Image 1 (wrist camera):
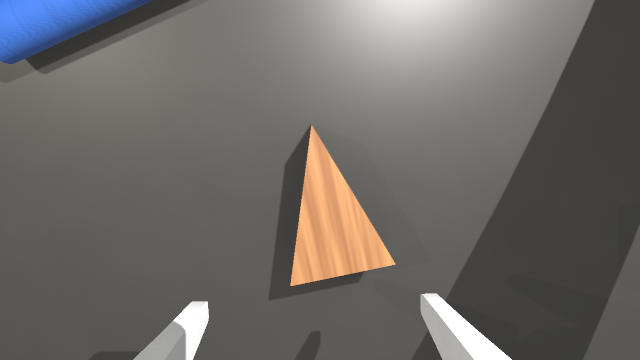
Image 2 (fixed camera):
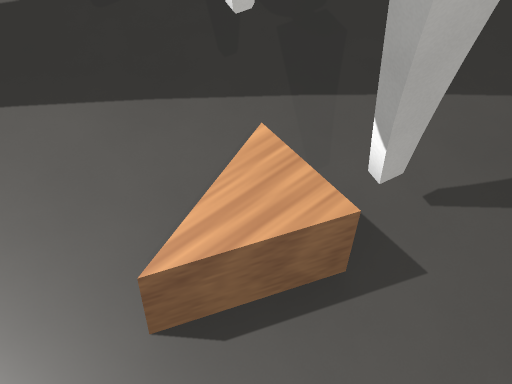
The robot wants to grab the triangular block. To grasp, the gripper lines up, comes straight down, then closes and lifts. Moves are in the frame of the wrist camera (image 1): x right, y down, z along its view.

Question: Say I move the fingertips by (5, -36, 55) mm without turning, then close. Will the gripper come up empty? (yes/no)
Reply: yes

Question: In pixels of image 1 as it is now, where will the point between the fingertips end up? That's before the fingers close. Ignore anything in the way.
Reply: (327, 196)

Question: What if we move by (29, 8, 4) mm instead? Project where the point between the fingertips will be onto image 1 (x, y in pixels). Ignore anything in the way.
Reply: (396, 324)

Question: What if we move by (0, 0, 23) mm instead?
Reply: (315, 286)

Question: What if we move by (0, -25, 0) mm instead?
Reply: (315, 235)
